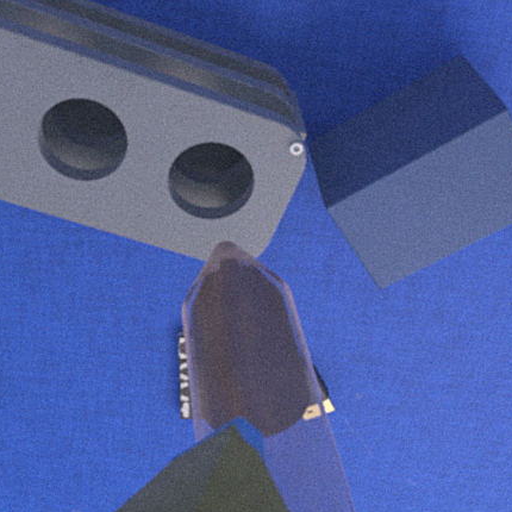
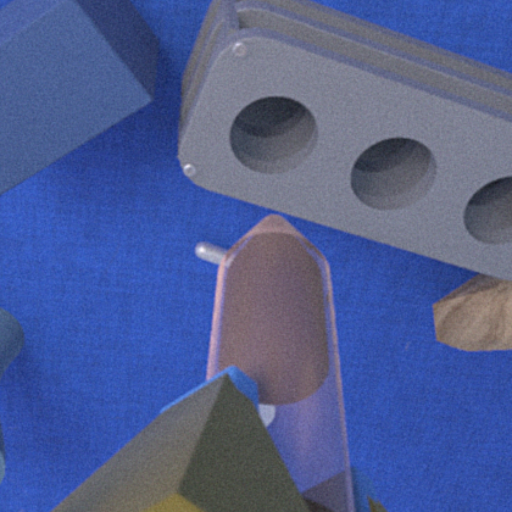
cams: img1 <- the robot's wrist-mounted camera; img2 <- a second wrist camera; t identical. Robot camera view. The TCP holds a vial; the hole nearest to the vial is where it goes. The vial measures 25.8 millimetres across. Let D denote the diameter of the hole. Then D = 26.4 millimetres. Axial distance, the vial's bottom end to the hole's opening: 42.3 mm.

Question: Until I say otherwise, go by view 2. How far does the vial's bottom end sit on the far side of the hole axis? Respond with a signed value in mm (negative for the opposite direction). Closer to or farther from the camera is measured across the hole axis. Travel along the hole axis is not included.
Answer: 1.9
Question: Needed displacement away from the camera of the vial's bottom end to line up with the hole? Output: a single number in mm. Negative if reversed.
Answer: -1.9
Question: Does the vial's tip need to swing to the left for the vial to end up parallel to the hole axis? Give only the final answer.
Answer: yes
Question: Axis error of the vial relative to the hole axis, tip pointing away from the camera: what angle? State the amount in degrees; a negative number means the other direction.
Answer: 3.8
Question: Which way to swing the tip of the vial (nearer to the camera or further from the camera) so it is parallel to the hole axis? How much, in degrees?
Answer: nearer, 3.8°
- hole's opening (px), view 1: (211, 181)
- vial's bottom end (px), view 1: (225, 251)
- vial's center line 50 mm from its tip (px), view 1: (254, 395)
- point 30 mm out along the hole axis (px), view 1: (212, 234)
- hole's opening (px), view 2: (273, 136)
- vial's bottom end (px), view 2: (274, 225)
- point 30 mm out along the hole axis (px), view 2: (283, 190)
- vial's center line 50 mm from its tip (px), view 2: (273, 358)
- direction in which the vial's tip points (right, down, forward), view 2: [0.09, -0.51, 0.85]
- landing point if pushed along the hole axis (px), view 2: (262, 143)
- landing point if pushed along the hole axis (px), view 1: (222, 174)
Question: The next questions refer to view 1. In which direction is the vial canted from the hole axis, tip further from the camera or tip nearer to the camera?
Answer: nearer
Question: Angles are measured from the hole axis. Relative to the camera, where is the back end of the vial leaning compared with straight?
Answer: Away from the camera
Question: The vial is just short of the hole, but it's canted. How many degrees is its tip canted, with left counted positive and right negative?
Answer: +5.1°
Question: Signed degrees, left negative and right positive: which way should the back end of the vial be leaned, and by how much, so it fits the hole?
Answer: -5.1°
